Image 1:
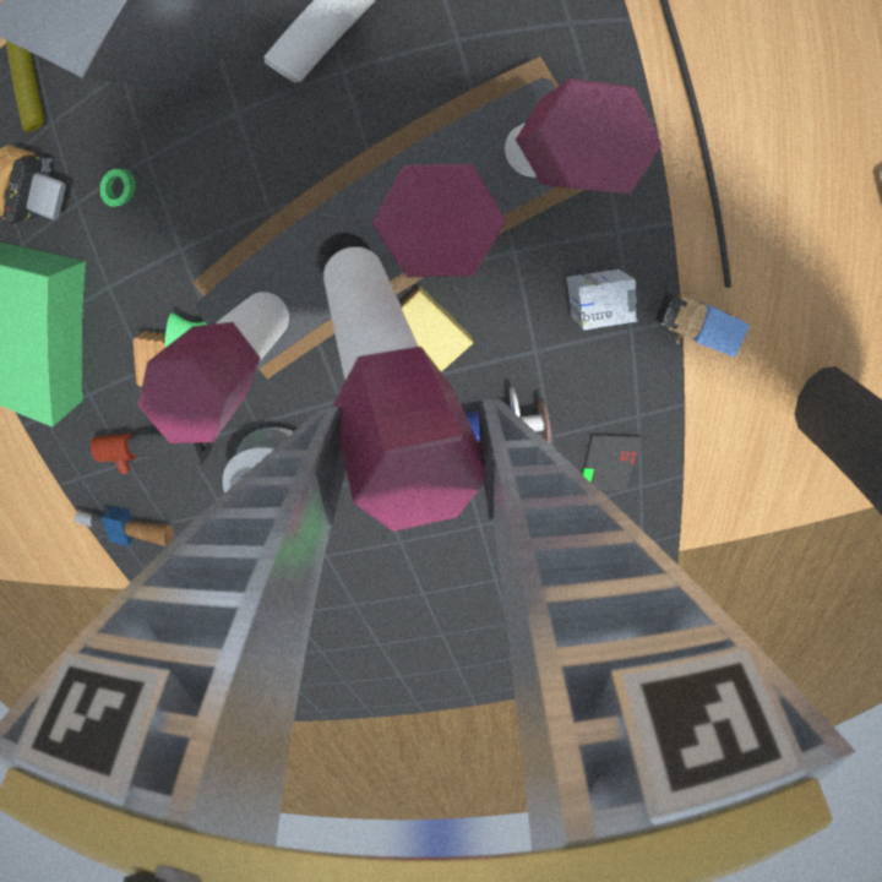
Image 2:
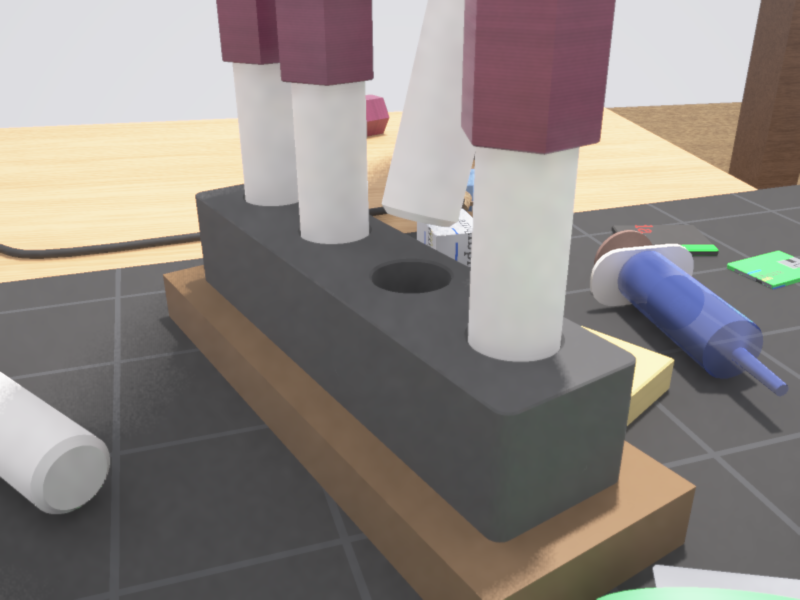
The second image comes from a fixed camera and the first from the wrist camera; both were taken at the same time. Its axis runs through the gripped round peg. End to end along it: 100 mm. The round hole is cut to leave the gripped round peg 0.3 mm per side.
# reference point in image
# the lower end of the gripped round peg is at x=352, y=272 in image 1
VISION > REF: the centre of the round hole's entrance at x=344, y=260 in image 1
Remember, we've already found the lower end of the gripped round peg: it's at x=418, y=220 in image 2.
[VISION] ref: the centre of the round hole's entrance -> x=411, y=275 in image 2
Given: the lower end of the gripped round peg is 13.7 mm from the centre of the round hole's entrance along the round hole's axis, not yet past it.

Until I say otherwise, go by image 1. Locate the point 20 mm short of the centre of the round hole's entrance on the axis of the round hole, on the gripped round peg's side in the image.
x=334, y=270

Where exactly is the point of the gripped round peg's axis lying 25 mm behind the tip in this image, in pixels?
x=363, y=305

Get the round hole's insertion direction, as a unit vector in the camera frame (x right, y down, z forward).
[-0.01, -0.52, 0.86]

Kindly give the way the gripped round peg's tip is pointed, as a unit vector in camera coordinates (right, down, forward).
[-0.28, -0.69, 0.67]

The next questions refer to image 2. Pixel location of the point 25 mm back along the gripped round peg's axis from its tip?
x=440, y=126

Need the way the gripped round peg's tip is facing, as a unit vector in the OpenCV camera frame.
[-0.23, 0.96, 0.16]

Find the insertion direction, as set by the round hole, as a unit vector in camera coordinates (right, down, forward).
[0.01, 0.90, 0.44]

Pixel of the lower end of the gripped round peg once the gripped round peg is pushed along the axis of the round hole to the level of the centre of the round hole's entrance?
x=417, y=267

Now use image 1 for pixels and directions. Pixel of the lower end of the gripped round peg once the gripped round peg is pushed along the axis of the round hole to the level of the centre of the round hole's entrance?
x=358, y=265

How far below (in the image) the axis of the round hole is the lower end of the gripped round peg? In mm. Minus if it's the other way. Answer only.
2.1

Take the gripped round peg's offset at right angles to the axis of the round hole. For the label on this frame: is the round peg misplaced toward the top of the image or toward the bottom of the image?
Bottom

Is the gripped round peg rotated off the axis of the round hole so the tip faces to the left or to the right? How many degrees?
16° left

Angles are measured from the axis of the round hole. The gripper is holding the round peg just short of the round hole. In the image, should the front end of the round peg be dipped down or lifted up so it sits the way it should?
down

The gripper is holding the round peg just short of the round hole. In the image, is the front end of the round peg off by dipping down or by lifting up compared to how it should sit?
up

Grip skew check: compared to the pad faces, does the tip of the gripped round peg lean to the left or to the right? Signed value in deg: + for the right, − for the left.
-15

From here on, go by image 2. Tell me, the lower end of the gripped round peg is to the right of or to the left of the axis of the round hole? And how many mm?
1.8 mm right
